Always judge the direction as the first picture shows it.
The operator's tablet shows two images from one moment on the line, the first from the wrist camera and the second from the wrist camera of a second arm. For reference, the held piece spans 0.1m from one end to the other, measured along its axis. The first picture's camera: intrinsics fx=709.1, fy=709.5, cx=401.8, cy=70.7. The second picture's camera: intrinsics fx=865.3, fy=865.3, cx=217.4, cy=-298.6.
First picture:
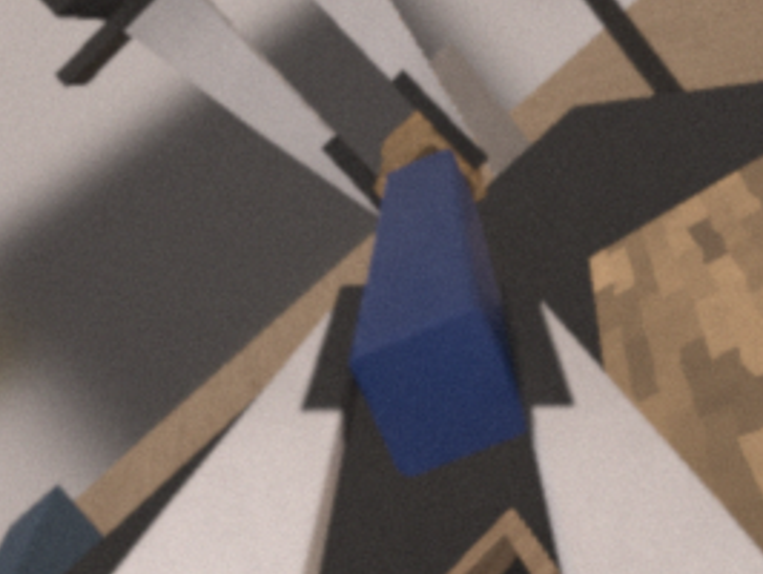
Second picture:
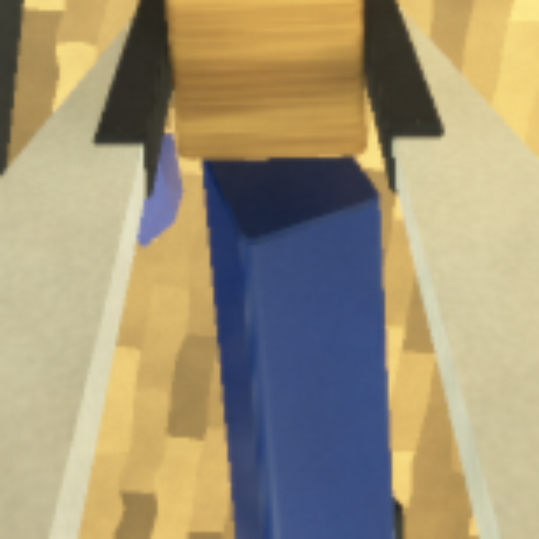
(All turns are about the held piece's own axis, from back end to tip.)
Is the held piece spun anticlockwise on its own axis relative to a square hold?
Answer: yes
